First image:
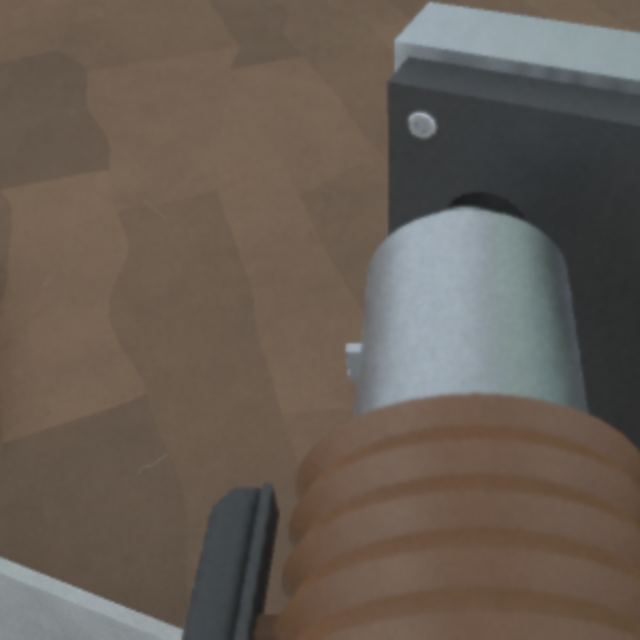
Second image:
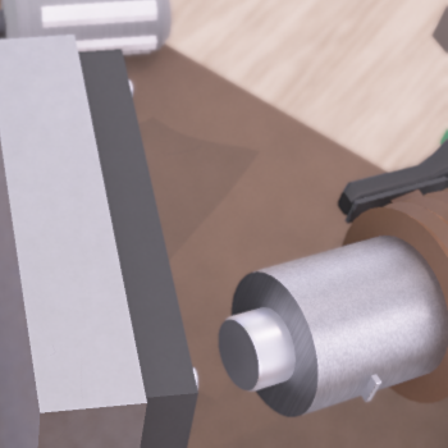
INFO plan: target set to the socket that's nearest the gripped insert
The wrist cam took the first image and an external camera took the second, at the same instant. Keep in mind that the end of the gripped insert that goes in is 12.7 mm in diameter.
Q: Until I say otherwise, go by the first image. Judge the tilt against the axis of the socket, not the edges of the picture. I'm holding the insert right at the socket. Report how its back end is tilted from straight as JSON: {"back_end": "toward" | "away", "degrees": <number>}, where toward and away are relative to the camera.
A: {"back_end": "away", "degrees": 3}
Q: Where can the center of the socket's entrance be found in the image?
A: (486, 230)
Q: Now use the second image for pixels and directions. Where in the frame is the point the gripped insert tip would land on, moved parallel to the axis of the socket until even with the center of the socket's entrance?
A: (170, 361)
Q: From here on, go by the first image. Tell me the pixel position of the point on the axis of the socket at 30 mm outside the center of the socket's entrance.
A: (417, 382)
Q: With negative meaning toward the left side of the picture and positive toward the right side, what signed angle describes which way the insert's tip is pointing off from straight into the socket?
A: -20°
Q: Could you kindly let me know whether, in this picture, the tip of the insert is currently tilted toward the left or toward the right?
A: The tip is tilted toward the left.
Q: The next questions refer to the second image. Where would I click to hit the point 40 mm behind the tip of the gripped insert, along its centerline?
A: (428, 296)
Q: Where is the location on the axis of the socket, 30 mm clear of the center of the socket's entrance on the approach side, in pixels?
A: (341, 367)
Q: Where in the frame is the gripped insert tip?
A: (238, 354)
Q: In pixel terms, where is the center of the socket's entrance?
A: (166, 383)
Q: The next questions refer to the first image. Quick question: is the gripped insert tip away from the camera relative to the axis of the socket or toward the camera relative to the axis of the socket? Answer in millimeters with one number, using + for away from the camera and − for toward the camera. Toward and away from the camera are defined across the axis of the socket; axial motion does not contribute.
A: -6.5
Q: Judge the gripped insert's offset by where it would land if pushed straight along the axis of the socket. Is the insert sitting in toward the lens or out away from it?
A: in
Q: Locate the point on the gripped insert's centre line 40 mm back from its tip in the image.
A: (473, 562)
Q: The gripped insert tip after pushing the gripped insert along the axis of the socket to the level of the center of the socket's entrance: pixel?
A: (489, 192)
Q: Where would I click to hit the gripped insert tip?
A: (466, 239)
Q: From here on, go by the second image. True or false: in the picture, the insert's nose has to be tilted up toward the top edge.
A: True
